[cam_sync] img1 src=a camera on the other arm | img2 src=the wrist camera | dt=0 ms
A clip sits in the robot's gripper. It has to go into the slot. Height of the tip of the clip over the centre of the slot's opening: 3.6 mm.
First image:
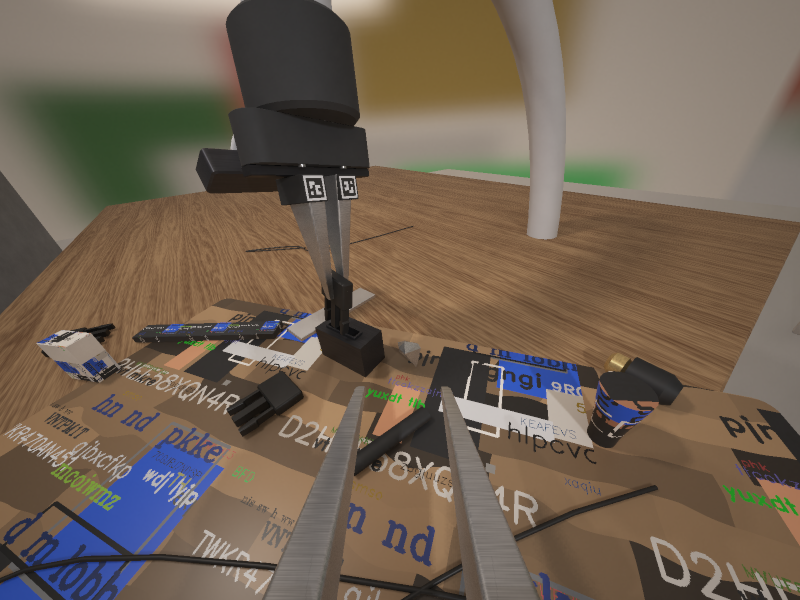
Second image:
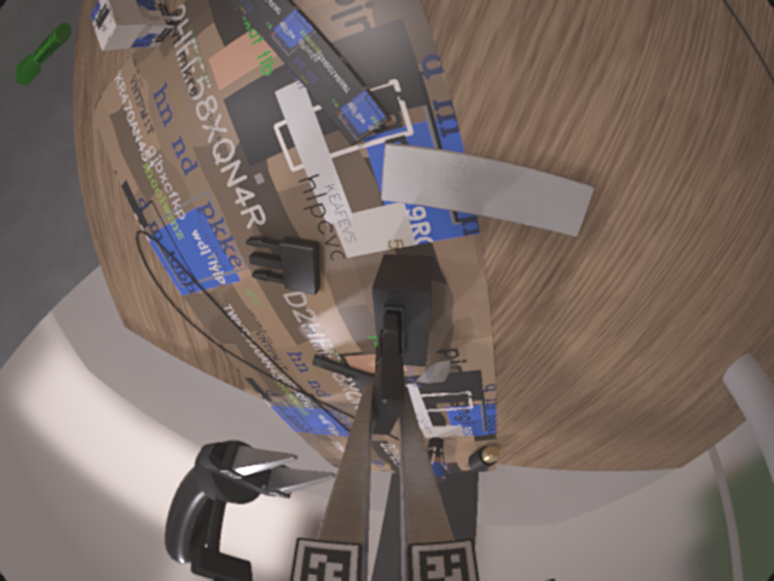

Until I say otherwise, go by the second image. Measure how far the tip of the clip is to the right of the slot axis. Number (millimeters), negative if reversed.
-4.6

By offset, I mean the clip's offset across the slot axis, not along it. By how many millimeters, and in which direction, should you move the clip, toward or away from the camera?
3.2 mm away from the camera

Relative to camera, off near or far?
Near

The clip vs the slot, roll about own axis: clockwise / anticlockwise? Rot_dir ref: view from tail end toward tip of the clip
Clockwise

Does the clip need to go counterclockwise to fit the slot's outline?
Yes

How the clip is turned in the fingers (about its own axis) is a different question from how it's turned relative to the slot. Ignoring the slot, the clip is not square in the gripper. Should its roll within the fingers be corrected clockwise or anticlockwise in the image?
Anticlockwise

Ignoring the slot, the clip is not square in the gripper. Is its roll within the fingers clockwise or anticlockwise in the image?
Clockwise

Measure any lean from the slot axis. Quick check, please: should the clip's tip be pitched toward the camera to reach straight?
No

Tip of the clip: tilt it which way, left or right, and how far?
10.3° to the right

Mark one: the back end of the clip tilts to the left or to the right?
right
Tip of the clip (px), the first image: [336, 325]
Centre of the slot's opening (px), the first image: [343, 328]
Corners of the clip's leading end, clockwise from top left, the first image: [324, 319], [331, 317], [348, 332], [341, 335]
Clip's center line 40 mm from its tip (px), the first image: [336, 284]
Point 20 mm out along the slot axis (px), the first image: [339, 309]
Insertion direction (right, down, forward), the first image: [0.06, 0.84, 0.54]
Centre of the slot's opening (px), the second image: [394, 334]
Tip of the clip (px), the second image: [385, 333]
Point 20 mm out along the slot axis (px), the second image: [388, 363]
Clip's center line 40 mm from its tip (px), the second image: [385, 404]
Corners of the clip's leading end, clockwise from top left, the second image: [383, 313], [397, 314], [387, 350], [375, 349]
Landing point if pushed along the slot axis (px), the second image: [386, 328]
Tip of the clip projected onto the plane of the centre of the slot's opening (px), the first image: [337, 329]
